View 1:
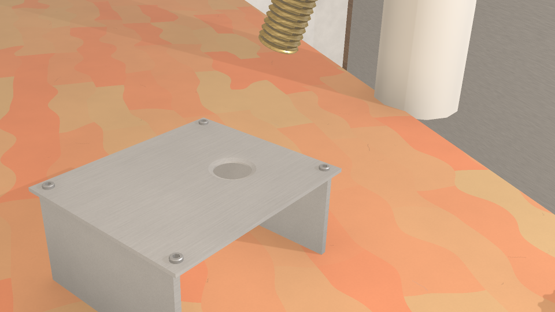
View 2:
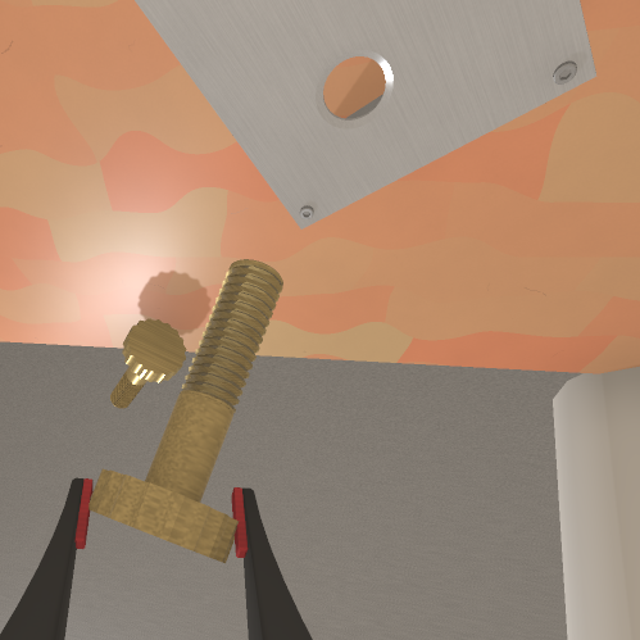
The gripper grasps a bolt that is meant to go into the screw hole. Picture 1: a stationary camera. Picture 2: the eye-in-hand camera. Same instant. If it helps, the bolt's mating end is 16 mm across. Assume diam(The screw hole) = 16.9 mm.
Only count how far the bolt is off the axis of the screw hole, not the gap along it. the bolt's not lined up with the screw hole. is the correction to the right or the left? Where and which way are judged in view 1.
to the left
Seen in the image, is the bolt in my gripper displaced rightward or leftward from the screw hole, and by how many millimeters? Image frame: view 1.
Rightward, 17.1 mm
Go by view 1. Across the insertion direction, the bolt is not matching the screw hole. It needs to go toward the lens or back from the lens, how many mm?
Back from the lens, 13.5 mm.
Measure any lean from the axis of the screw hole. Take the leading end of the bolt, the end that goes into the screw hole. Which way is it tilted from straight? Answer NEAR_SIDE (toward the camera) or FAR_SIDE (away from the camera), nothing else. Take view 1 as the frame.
FAR_SIDE
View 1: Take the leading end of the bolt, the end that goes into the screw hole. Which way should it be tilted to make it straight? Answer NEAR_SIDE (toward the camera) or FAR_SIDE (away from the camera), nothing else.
NEAR_SIDE
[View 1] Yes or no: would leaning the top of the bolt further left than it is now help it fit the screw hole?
yes
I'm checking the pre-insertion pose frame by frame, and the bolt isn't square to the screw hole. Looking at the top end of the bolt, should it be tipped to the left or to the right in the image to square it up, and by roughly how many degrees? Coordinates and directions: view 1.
To the left, about 17.5°
